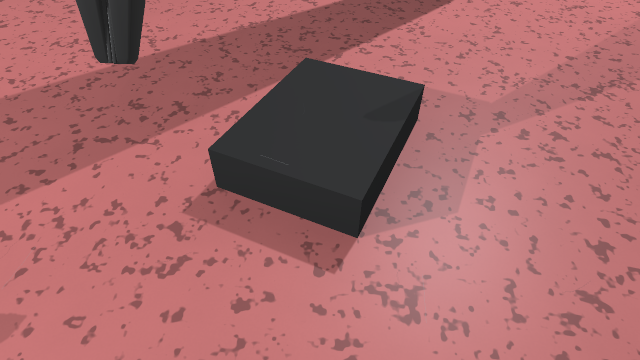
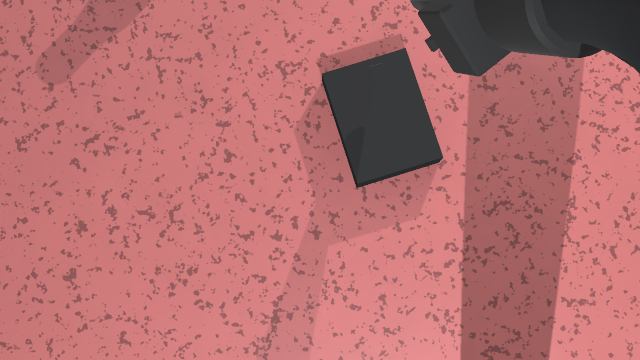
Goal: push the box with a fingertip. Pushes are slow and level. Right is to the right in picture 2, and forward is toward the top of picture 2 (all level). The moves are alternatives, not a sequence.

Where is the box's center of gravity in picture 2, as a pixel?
(381, 118)

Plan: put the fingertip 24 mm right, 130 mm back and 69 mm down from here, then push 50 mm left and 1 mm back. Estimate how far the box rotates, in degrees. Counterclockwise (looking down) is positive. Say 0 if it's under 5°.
-9

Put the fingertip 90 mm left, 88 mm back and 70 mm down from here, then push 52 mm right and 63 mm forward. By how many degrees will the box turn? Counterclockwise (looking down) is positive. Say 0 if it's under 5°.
-42

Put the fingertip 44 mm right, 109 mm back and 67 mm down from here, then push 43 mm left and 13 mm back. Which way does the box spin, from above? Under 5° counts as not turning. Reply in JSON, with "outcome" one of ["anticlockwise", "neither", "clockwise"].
{"outcome": "clockwise"}

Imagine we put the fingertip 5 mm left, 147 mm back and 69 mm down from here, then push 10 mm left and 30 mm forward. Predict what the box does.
It slides along with almost no turn.

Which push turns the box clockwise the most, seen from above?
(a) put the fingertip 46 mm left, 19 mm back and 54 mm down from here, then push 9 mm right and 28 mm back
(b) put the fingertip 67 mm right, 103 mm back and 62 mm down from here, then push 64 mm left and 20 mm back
(b)

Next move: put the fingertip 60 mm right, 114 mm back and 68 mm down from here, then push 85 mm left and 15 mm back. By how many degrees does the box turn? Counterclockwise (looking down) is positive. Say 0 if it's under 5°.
-35

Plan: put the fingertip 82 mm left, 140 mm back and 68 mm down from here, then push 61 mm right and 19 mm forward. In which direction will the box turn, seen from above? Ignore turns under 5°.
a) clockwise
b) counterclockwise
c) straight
b

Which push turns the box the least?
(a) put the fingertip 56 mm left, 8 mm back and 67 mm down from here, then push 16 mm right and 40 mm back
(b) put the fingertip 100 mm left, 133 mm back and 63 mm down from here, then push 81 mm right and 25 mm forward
(a)

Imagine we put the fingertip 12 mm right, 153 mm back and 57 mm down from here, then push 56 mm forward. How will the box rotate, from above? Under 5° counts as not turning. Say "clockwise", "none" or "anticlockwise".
anticlockwise

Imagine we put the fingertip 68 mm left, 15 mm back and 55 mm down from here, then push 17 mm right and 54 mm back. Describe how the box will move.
It slides, and turns counterclockwise by about 15° (seen from above).
